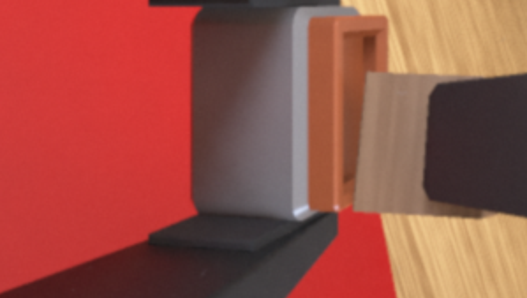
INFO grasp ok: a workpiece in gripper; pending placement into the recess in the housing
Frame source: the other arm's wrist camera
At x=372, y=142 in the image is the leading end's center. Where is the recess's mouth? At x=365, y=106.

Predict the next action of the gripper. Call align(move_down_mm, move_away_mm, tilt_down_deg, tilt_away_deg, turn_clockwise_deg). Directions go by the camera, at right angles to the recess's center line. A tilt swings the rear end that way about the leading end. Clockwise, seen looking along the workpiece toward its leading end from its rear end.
align(-5.5, -1.2, -1, -4, -12)
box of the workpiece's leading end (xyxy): [351, 71, 390, 211]
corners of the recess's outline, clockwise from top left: x=346, y=39, x=382, y=35, x=382, y=167, x=346, y=186
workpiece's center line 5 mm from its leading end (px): x=402, y=143

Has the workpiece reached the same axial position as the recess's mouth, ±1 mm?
yes
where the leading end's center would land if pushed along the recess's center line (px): x=366, y=141
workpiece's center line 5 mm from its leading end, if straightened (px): x=401, y=143
